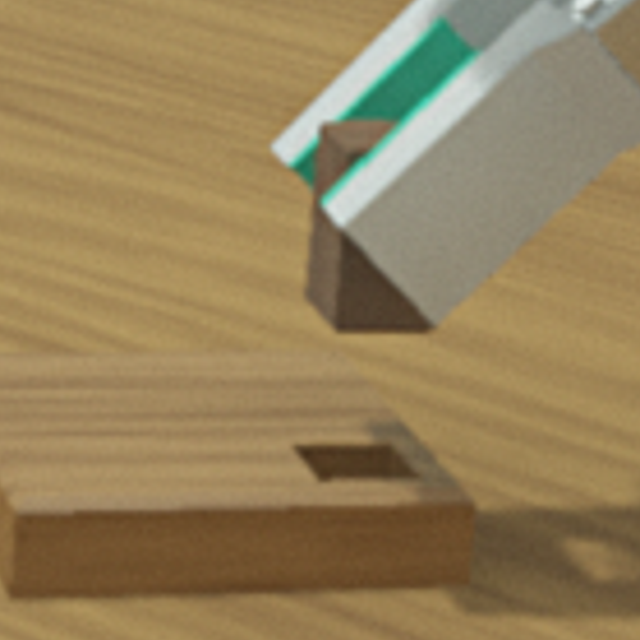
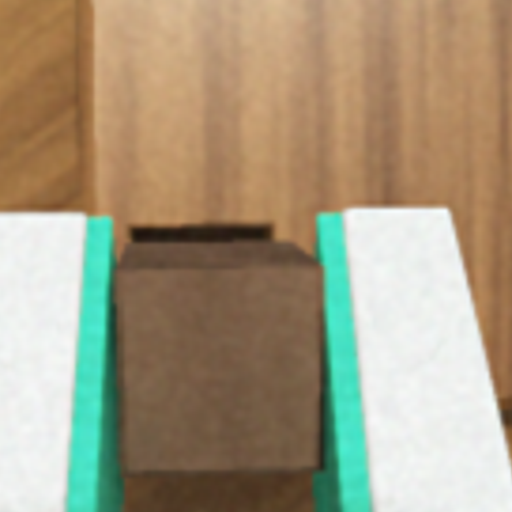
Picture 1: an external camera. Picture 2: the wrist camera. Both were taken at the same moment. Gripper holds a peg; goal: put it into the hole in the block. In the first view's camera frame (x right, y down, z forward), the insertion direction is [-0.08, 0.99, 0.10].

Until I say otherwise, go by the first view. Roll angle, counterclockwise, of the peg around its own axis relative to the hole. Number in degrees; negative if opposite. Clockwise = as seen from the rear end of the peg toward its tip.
0.0
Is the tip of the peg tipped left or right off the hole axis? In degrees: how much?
0.0°
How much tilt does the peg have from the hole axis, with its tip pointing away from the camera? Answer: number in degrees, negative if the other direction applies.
0.0
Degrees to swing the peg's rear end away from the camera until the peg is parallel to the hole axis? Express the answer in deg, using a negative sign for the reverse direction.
0.0
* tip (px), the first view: (369, 317)
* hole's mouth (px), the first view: (357, 460)
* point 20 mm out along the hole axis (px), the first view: (367, 336)
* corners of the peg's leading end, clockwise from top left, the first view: (308, 303), (401, 302), (431, 332), (335, 333)
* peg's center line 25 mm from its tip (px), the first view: (382, 161)
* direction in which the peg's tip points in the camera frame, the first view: [-0.08, 0.99, 0.10]
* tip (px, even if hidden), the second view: (209, 324)
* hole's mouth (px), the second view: (202, 297)
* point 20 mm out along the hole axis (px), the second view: (208, 320)
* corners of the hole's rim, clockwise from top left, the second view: (130, 227), (272, 225), (273, 366), (133, 368)
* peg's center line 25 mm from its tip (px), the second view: (220, 365)
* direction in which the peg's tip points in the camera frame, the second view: [-0.02, -0.03, 1.00]
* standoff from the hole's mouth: 23.0 mm
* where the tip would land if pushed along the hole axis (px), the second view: (202, 297)
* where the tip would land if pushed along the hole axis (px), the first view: (356, 460)
